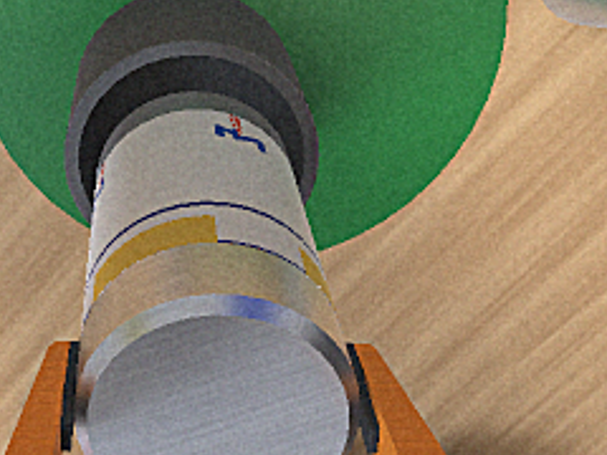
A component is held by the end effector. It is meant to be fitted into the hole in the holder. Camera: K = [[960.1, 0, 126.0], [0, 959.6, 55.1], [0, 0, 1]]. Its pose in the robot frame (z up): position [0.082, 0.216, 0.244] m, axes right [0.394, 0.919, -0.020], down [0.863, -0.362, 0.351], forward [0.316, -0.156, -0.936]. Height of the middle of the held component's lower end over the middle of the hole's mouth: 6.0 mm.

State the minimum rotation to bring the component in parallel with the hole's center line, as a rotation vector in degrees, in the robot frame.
[0, 0, 0]
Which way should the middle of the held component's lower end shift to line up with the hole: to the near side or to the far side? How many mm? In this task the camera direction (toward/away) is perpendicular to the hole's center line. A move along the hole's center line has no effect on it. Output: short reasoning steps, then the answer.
Leading end at [193, 175], hole at [191, 160]
Gap along the axis ≈ 6.0 mm
Pushed straight in, it lands at [192, 163]
Its miss has a component of 2.3 px to the far side
Scale that way ≈ 4.06 px/mm
Offset = 2.3 / 4.06 = 0.6 mm
Answer: 0.6 mm to the near side
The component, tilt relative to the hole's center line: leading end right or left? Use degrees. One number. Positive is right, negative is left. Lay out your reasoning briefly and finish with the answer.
Leading end at [193, 175]
50 mm back along its center line: [206, 316]
If it were straight, that would be at [206, 316]
The difference has a component of 0.1 px right
At about 6.02 px/mm, that's 0.1 / 6.02 = 0.0 mm
Its back end leans asin(0.0 / 50) = 0° that way
Answer: 0
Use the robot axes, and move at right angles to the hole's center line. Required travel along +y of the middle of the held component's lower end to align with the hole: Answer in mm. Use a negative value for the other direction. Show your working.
Move right ≈ -0.1 mm, along [0.29, 0.96, 0.00]
Move to the far side ≈ -0.6 mm, along [0.96, -0.29, 0.00]
y: -0.1 × 0.96 + -0.6 × -0.29 = 0.1 mm
Answer: 0.1
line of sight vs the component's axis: 28 degrees
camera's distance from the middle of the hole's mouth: 21.4 cm
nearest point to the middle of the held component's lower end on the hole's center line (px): [192, 173]
